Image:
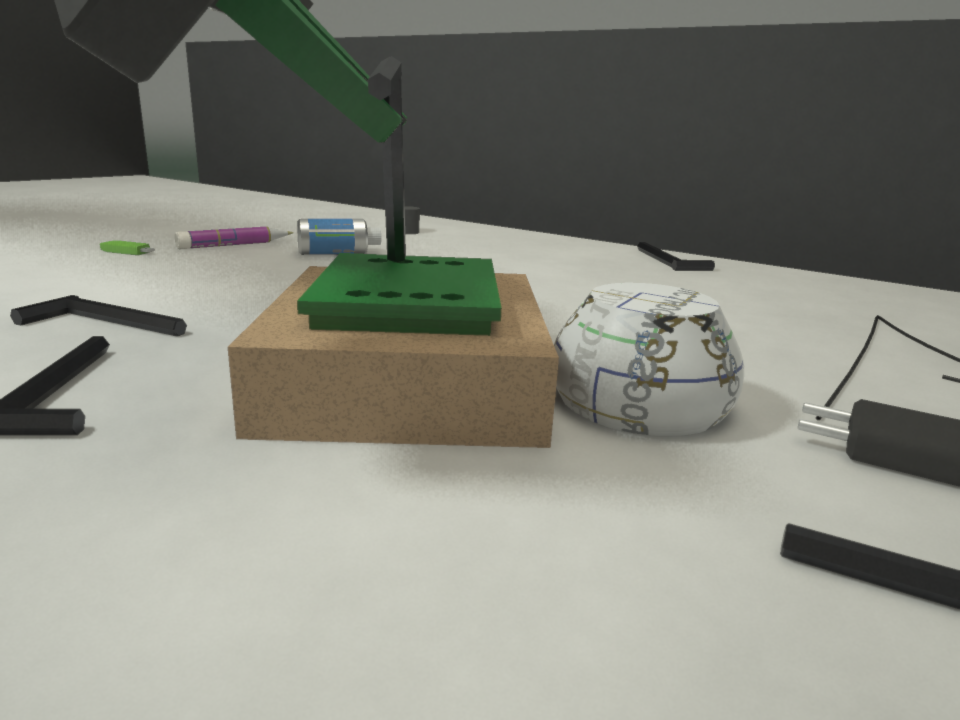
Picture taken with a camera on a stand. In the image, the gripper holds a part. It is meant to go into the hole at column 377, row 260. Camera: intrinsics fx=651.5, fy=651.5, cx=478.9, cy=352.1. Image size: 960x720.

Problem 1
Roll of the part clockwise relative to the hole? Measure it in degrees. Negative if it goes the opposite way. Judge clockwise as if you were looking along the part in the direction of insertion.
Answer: 2

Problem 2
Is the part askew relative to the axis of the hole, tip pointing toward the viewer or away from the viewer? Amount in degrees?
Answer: away, 14°

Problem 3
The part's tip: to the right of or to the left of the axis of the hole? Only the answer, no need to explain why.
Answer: right

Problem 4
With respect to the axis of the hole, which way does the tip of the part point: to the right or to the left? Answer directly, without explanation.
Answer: right

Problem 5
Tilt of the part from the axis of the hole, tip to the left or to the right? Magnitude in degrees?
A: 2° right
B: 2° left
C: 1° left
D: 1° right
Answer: A

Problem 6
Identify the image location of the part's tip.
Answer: (396, 258)

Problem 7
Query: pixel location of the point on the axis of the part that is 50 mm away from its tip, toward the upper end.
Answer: (392, 153)

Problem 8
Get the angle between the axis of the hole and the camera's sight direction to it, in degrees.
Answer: 78°

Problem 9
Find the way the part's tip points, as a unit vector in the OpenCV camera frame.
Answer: [-0.04, 0.83, 0.56]

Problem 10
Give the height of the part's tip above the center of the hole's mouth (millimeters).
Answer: 1 mm

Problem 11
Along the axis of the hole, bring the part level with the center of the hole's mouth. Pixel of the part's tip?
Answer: (396, 260)
